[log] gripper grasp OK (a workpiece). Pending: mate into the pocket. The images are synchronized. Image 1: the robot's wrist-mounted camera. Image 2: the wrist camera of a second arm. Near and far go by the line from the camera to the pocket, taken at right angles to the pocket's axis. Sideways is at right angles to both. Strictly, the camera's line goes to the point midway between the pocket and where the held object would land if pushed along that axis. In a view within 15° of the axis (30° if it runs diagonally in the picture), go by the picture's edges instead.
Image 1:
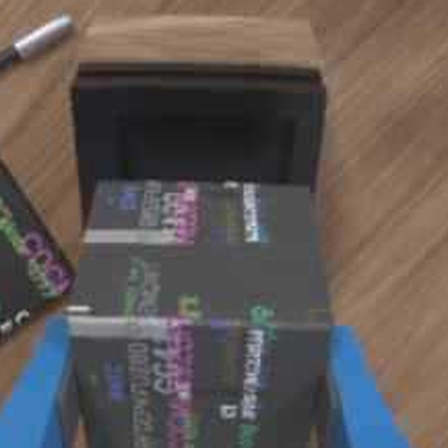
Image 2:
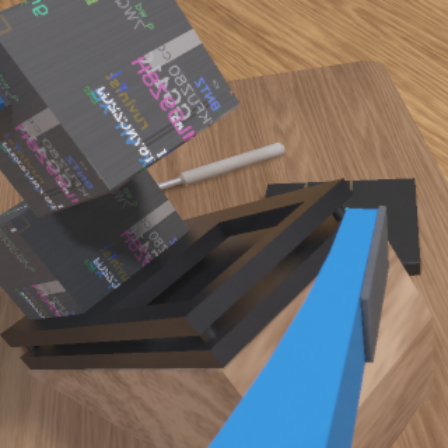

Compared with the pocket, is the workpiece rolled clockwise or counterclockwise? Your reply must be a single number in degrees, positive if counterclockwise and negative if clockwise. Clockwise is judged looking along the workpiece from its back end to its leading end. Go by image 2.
0
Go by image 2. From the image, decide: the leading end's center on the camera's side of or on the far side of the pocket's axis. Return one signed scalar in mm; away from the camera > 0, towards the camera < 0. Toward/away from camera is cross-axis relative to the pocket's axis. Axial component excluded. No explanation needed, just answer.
-0.1
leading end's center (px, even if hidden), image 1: (201, 263)
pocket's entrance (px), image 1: (203, 190)
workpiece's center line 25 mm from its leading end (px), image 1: (200, 323)
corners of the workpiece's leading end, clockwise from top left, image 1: (102, 182), (304, 187), (285, 334), (114, 329)
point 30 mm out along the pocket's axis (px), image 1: (201, 245)
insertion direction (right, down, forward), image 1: [0.03, -0.72, 0.70]
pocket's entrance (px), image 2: (206, 255)
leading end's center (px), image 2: (140, 162)
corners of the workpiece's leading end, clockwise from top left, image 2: (42, 216), (160, 139), (238, 107), (113, 191)
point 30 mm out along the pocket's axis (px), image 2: (156, 184)
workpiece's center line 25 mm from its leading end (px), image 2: (92, 95)
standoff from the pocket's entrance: 38.9 mm
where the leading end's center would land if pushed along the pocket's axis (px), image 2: (206, 255)
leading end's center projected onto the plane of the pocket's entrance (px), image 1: (203, 190)
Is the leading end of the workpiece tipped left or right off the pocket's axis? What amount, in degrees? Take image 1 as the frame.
0°
